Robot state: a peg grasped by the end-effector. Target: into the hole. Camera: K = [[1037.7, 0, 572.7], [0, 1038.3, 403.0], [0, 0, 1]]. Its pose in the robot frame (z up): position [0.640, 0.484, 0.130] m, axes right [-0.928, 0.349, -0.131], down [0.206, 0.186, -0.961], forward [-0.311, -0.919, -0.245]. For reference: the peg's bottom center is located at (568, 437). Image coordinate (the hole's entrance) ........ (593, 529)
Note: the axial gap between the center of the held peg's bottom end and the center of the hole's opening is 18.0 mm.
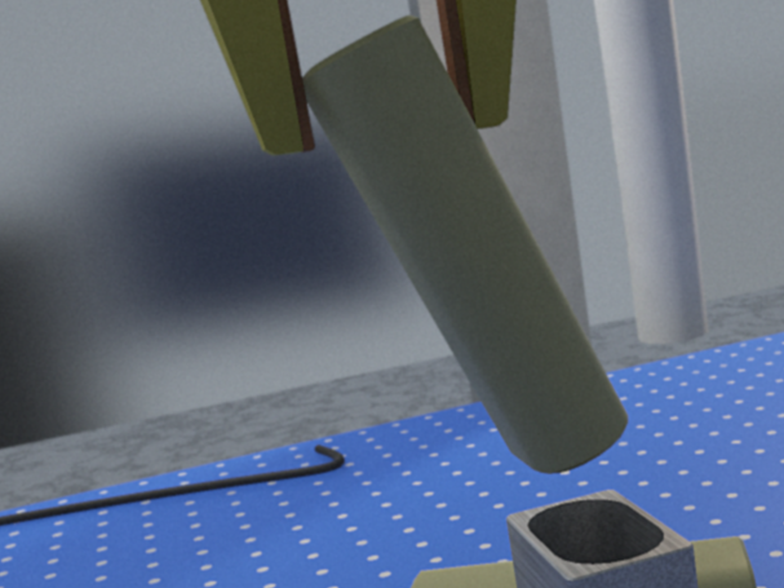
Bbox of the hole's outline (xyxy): [527, 499, 663, 564]
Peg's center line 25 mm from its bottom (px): (513, 338)
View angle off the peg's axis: 69°
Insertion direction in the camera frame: [0.13, 0.96, 0.24]
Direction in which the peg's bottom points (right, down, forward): [0.45, 0.83, 0.33]
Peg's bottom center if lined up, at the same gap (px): (582, 447)
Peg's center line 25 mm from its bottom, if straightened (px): (552, 323)
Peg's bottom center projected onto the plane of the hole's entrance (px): (579, 515)
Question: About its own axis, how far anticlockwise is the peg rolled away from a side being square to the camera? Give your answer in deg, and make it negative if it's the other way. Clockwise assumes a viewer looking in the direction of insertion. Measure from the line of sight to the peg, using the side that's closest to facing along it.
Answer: +11
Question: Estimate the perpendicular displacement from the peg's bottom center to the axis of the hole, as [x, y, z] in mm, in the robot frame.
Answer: [0.6, 9.7, 0.0]
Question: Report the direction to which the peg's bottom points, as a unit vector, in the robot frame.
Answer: [-0.35, 0.01, -0.94]
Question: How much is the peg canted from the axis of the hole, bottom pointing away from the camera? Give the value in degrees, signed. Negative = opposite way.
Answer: +6
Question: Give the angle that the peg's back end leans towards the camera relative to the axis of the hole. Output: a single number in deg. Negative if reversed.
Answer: +6
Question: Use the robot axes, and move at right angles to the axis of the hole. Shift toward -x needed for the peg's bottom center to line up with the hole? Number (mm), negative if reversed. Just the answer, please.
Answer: -0.6
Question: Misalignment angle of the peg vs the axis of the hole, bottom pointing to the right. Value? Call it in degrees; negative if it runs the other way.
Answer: +20
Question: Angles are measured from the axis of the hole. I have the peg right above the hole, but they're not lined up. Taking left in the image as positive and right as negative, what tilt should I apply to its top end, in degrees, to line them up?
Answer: -20°
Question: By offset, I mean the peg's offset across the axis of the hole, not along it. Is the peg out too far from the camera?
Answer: Yes
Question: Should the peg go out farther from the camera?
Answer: No
